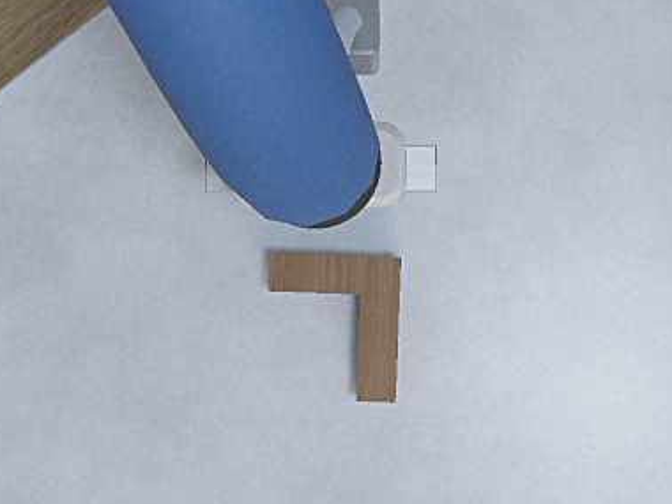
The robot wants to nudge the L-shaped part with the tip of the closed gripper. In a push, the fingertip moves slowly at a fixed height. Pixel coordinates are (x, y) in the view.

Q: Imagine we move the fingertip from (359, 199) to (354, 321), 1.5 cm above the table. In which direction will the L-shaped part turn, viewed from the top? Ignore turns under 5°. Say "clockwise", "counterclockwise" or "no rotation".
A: no rotation
